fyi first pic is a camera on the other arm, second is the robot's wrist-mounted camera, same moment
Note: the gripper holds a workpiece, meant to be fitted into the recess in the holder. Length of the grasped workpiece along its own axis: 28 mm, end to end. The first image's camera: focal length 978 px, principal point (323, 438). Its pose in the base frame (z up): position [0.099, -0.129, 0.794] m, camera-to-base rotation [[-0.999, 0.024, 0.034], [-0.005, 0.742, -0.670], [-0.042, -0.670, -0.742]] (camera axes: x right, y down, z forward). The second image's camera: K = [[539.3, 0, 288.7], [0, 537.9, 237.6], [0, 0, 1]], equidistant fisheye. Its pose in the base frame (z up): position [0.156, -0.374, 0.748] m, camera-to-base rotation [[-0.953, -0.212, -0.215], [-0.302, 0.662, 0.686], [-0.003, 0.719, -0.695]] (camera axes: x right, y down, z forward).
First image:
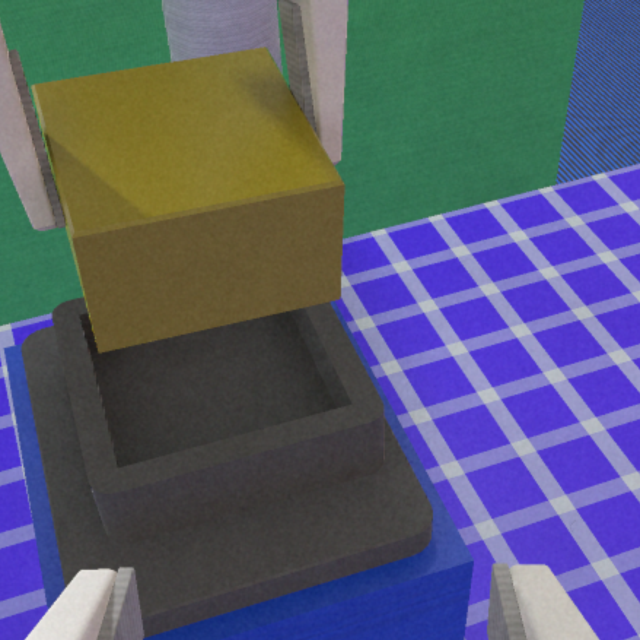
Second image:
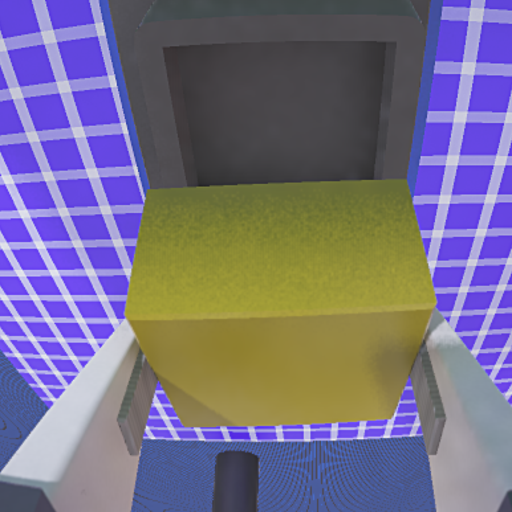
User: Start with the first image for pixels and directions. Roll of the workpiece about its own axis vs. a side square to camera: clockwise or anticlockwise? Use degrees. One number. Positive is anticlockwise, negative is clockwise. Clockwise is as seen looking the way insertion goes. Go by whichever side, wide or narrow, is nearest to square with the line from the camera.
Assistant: +10

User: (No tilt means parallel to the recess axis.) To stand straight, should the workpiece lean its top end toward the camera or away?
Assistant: away

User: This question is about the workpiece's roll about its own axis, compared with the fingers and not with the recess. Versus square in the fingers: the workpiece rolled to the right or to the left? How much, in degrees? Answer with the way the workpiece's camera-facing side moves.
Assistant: 0 deg

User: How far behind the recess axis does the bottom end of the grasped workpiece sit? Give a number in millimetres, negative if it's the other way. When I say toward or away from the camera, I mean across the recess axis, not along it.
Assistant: -6.8

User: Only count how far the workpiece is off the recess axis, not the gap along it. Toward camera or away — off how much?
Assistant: 6.8 mm toward the camera.
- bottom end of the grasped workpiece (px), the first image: (193, 250)
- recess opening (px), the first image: (208, 357)
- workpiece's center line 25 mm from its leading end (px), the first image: (181, 144)
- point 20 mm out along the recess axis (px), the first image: (196, 291)
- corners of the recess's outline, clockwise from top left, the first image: (78, 314), (283, 265), (352, 404), (117, 468)
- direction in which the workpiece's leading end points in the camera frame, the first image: [-0.01, 0.63, 0.78]
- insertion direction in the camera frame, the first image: [0.04, 0.67, 0.74]
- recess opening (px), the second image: (282, 136)
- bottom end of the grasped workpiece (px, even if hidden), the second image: (280, 261)
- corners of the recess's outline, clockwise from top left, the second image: (162, 47), (396, 41), (378, 212), (192, 214)
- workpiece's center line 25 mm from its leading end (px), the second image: (284, 367)
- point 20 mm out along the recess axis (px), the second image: (281, 188)
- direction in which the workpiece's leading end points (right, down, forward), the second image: [-0.03, -0.76, 0.65]
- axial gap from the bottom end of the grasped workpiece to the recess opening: 35.9 mm
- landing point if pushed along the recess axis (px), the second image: (282, 158)
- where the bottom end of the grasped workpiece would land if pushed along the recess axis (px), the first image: (215, 376)

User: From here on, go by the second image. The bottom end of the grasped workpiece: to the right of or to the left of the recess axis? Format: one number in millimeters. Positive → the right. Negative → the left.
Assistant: +0.2

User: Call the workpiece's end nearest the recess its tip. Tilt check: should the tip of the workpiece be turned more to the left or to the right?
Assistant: right

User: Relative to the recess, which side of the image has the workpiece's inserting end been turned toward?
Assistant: Left
